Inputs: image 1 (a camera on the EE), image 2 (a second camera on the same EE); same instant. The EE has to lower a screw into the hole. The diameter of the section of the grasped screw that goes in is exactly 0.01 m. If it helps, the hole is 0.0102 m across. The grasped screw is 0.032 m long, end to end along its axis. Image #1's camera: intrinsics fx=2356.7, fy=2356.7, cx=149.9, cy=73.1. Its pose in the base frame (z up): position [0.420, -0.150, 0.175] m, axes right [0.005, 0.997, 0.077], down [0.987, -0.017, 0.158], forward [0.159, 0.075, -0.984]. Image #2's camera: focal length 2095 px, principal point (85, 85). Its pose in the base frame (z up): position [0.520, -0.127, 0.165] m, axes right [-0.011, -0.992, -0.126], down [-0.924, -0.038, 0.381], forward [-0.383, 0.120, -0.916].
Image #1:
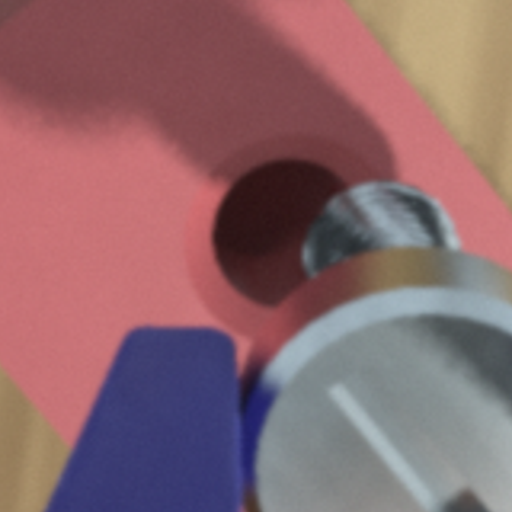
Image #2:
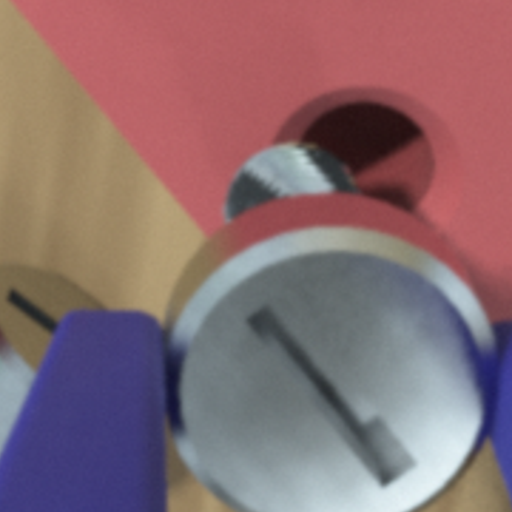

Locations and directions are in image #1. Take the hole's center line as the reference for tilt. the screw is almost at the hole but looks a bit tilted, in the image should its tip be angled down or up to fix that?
its tip should be angled down.

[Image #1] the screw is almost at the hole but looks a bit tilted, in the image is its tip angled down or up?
its tip is angled up.

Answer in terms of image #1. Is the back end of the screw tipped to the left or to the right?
left

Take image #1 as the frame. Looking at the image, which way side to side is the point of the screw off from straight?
Right
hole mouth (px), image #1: (292, 241)
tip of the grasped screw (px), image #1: (381, 252)
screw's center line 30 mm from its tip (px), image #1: (422, 456)
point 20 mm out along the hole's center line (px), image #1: (341, 322)
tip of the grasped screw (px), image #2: (292, 206)
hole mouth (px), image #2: (364, 176)
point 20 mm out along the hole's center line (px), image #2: (362, 309)
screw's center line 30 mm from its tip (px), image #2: (329, 380)
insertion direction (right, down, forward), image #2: [0.13, -0.38, 0.92]
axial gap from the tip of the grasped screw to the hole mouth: 4.8 mm
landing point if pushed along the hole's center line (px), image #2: (294, 177)
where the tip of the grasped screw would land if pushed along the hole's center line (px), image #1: (368, 235)

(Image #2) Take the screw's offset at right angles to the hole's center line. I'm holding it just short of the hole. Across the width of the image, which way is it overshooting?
To the left.
